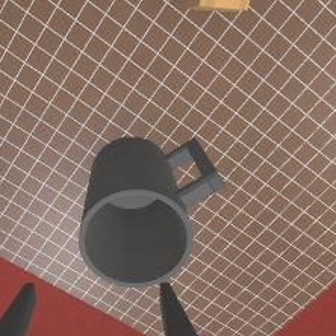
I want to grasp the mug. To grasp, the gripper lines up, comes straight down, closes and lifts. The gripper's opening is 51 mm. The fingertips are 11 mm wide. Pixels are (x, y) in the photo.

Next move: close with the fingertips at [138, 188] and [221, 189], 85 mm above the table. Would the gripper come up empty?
Yes
